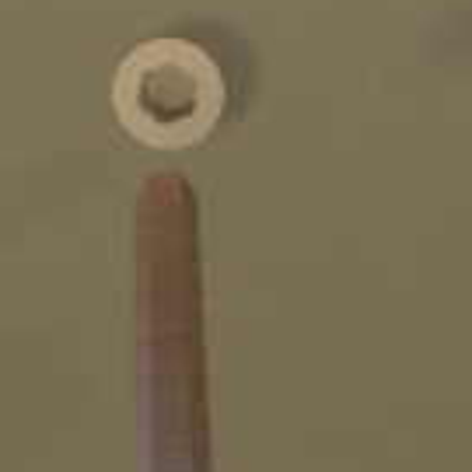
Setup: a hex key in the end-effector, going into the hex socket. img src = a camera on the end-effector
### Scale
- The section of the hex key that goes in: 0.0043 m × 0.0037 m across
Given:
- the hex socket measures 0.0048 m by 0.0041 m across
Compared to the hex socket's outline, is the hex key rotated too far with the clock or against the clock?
with
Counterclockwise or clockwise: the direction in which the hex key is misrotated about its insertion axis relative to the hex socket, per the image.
clockwise
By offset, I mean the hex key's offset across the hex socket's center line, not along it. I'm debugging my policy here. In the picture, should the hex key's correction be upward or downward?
Upward
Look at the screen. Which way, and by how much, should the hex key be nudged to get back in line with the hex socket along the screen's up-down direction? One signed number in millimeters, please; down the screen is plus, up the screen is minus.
-5.0 mm
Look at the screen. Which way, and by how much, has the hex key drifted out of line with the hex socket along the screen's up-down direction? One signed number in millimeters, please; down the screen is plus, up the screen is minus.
+5.0 mm
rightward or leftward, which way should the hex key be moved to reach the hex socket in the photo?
leftward
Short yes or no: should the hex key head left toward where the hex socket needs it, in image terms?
Yes
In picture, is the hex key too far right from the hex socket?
Yes
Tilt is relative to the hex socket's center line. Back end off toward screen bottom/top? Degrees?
Toward screen bottom, 14°
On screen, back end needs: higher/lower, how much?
Higher, 14°
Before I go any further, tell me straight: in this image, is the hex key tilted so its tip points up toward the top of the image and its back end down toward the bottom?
Yes
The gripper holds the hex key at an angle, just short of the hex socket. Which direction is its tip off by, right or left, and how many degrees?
Left, 6 degrees
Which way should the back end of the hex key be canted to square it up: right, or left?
It should be canted left.
